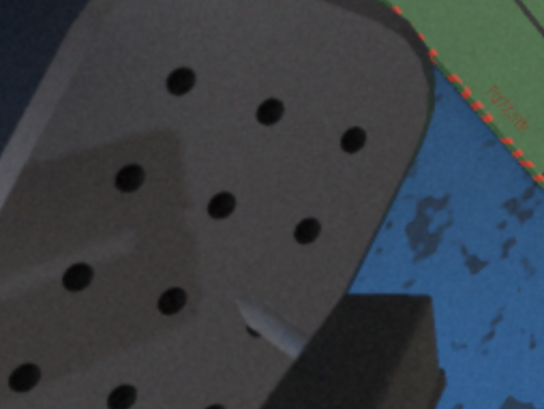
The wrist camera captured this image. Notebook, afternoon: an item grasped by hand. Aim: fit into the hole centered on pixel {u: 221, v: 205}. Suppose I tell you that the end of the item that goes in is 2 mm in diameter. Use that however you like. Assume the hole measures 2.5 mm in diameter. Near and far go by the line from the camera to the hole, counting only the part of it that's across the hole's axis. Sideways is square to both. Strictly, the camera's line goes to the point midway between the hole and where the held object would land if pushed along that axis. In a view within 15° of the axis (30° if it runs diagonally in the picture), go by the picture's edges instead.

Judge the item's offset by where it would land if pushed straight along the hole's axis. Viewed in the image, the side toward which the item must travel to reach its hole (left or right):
Right
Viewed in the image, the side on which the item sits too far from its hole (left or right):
Left
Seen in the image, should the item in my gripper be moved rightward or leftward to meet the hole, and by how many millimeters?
Rightward, 3.5 mm
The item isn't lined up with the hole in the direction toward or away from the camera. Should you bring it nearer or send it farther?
Farther
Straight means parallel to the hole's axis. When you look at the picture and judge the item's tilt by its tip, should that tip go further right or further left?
The tip should go further right.
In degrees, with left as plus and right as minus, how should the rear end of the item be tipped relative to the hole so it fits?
+9°
